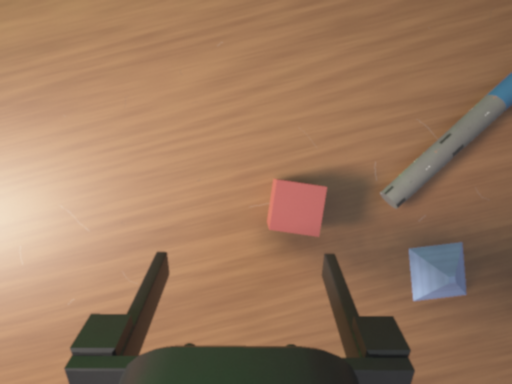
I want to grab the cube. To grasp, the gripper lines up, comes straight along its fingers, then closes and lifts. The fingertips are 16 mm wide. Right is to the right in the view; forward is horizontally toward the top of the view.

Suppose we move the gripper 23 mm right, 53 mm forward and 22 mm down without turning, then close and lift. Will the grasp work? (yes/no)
no

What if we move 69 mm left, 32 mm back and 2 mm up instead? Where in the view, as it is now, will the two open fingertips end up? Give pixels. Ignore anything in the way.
[49, 318] and [203, 319]

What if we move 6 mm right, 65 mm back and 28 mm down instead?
[190, 343] and [321, 344]

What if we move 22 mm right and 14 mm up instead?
[203, 269] and [368, 270]

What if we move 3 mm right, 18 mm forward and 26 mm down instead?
[184, 224] and [319, 225]

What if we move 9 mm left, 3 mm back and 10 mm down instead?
[159, 262] and [304, 263]

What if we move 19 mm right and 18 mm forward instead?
[202, 231] and [356, 233]
